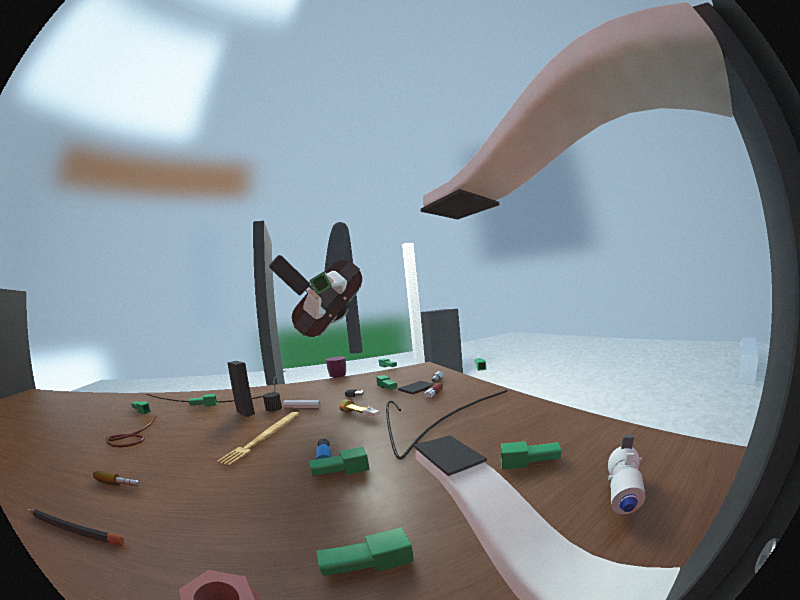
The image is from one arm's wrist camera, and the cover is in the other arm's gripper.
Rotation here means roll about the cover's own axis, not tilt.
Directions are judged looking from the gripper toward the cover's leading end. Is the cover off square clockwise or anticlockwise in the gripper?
Anticlockwise
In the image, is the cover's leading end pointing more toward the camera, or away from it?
Toward
